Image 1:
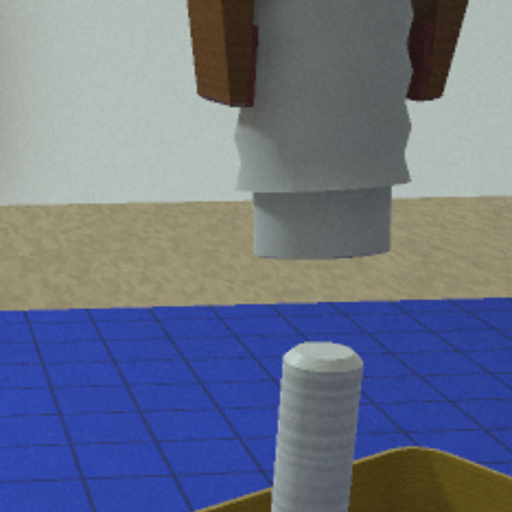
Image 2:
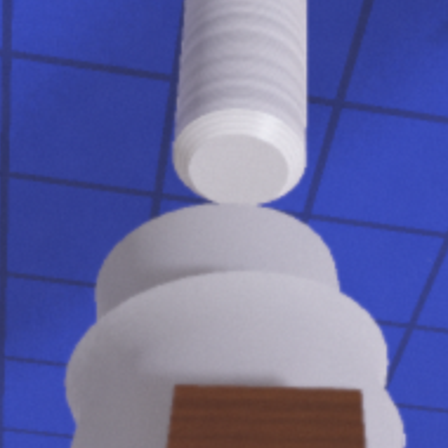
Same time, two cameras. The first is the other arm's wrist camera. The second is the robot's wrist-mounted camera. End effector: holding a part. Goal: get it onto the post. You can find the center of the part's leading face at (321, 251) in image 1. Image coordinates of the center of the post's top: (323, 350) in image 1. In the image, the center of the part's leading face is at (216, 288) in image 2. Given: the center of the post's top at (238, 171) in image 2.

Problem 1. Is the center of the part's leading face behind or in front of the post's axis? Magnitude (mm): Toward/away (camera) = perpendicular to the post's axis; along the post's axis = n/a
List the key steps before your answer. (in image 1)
Image 1: leading end at (321, 251), post at (323, 350)
Image 2: leading end at (216, 288), post at (238, 171)
Let g be the gap along the axis, d the offset away from image 1's camera, and s the offset to the right in image 1
s ≈ -2.2 mm
In image 1 it looks 19.1 mm out along the axis: 0.96 g + 0.29 d = 19.1
In image 2 it looks -1.8 mm across the axis (right is positive): 0.89 d - 0.45 s = -1.8
Solving: g = 20.8 mm, d = -3.1 mm
Final answer: in front, 3.1 mm
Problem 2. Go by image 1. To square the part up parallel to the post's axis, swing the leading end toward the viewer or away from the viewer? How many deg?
away, 6°
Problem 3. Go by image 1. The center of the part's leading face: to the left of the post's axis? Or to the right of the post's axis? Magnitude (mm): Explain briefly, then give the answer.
Leading end at (321, 251), post at (323, 350)
Gap along the axis ≈ 21.0 mm
Pushed straight on, it lands at (312, 354)
Its miss has a component of 11.1 px to the left
Scale that way ≈ 5.1 px/mm
Offset = 11.1 / 5.1 = 2.2 mm
Final answer: left, 2.2 mm
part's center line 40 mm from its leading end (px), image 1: (321, 36)
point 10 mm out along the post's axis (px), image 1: (328, 302)
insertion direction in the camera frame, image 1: [0.00, 0.93, 0.36]
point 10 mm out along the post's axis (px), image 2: (236, 234)
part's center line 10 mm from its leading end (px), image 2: (225, 360)
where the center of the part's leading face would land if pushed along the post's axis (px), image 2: (223, 149)
